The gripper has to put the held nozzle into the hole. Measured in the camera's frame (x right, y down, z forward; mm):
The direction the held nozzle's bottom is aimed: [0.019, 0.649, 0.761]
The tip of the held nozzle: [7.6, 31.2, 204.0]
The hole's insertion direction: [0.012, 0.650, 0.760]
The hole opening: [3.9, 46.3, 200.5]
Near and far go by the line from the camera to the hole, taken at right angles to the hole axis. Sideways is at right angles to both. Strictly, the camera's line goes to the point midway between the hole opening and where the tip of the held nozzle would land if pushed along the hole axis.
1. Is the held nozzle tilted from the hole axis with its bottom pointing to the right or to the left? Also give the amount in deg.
0°
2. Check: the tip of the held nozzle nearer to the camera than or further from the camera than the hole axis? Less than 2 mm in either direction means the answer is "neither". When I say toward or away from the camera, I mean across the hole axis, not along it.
further
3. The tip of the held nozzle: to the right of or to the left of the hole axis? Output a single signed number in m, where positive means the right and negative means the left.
0.0033
